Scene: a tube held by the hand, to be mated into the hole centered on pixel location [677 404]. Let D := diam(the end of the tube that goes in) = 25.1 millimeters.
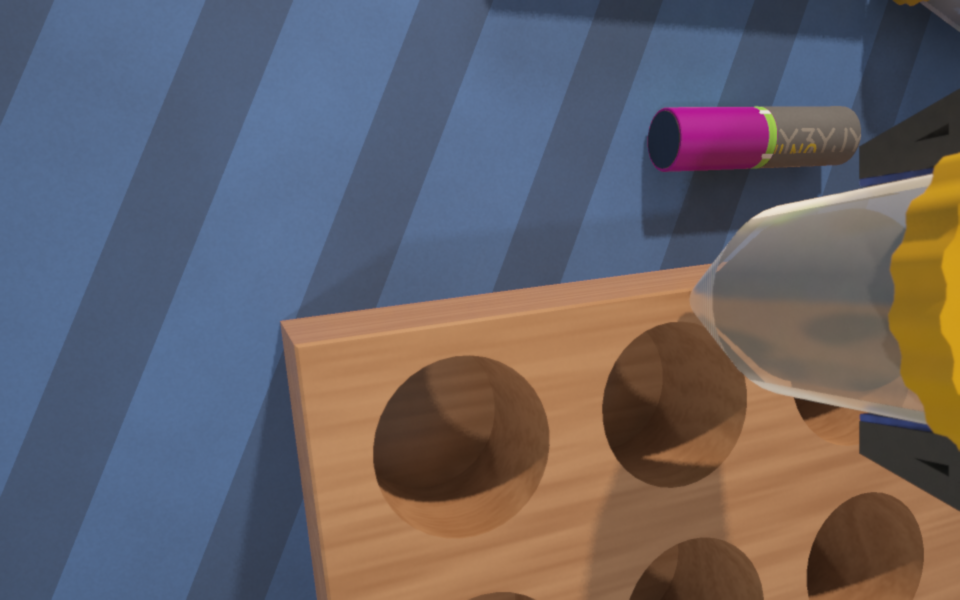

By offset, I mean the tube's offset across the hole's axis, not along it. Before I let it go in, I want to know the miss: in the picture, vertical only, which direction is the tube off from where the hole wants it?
Up

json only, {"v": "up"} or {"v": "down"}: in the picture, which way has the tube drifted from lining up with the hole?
{"v": "up"}

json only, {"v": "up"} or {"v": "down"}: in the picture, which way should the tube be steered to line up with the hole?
{"v": "down"}

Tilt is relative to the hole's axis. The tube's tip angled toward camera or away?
away
